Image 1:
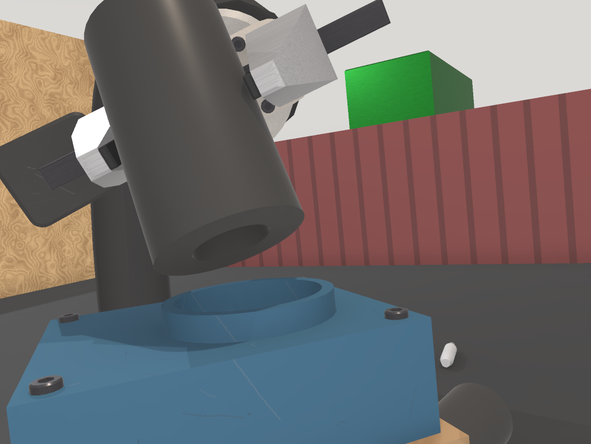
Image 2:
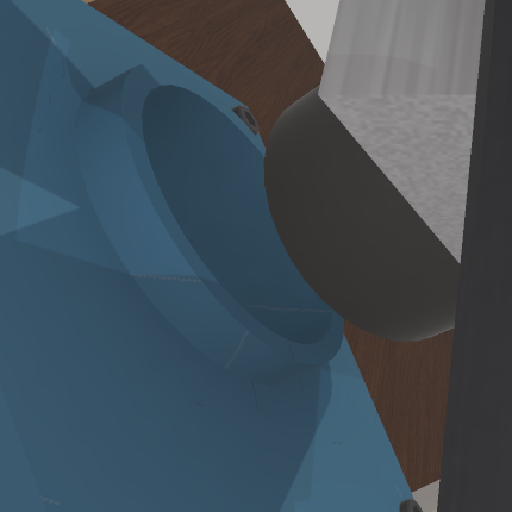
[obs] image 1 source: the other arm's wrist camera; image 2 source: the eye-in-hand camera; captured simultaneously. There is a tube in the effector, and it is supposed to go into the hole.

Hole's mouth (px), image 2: (249, 217)
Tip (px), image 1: (231, 243)
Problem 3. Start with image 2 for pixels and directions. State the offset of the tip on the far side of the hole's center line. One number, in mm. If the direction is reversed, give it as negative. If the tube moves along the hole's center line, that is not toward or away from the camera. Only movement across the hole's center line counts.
6
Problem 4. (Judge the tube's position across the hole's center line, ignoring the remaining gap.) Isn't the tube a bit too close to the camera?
No
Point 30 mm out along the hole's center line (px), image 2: (445, 115)
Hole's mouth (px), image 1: (248, 293)
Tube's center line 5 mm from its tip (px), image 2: (404, 203)
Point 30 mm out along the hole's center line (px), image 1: (236, 177)
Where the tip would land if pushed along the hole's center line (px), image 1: (237, 301)
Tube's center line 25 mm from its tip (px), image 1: (199, 154)
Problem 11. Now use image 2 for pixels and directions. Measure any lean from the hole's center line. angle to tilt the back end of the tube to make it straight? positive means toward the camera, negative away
-26°
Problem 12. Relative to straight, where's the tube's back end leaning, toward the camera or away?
It's leaning toward the camera.
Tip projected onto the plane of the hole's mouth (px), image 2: (294, 260)
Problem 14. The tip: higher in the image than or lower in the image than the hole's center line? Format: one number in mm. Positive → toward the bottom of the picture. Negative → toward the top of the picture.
8
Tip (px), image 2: (379, 216)
